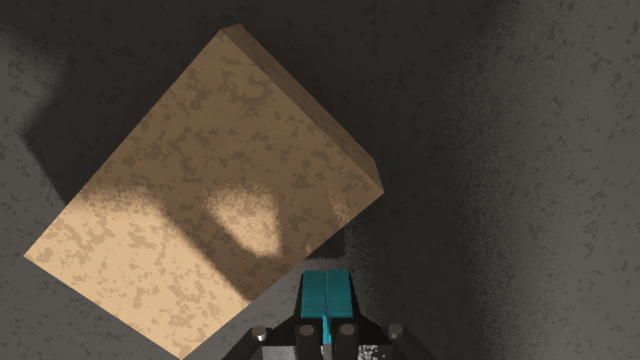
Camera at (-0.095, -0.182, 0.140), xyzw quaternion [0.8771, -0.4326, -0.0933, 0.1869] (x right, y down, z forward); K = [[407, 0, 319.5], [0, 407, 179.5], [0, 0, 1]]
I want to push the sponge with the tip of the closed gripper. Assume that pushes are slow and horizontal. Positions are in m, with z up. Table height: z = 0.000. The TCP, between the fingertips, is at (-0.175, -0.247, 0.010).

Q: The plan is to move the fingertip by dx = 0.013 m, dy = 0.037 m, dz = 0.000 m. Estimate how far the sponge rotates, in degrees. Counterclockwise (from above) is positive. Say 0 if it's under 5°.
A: 11

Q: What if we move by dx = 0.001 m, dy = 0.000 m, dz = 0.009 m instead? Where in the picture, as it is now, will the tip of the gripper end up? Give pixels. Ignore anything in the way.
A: (327, 297)
